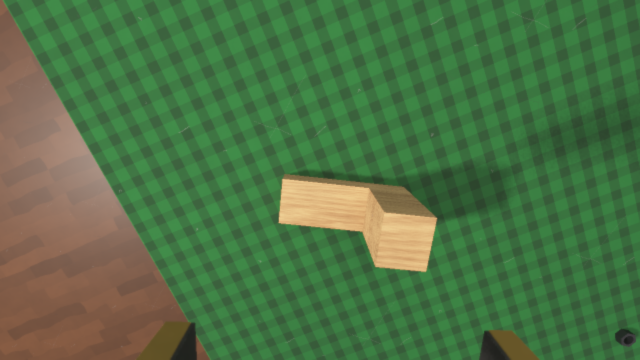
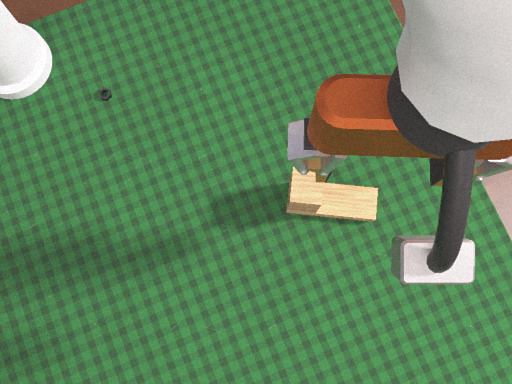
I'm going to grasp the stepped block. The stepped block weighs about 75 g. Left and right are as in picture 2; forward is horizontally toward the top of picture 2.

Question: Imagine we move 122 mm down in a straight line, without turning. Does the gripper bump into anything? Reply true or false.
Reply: true
